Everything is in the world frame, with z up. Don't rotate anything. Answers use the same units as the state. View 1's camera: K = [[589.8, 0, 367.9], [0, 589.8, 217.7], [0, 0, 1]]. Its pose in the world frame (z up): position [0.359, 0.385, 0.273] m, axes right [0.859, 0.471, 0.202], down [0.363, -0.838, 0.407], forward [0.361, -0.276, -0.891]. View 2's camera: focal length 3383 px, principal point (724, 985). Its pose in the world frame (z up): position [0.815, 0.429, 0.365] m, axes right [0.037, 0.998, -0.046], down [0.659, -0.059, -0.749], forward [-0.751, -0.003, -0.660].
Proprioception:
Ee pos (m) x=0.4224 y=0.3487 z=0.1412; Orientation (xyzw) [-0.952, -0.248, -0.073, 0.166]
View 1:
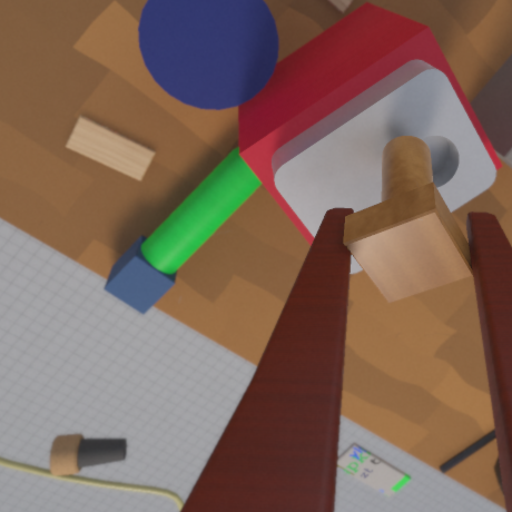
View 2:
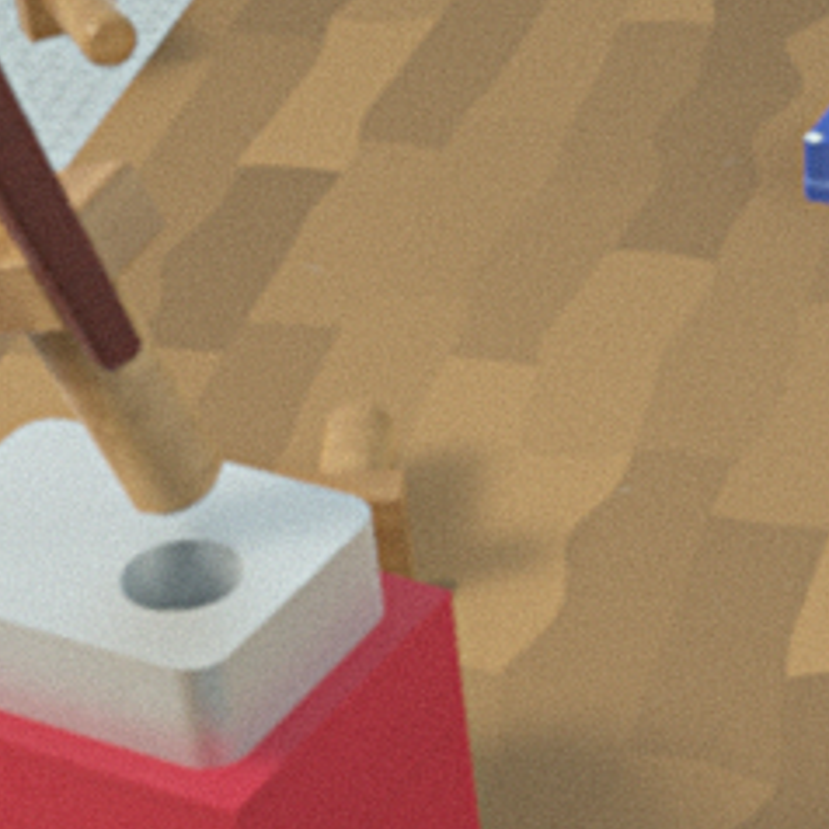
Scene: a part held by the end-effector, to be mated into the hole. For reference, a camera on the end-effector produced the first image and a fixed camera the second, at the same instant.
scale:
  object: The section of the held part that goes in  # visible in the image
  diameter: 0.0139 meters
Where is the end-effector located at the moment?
x=0.4224 y=0.3487 z=0.1412
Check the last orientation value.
[-0.952, -0.248, -0.073, 0.166]
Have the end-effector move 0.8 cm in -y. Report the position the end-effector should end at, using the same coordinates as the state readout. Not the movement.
x=0.4224 y=0.3407 z=0.1412
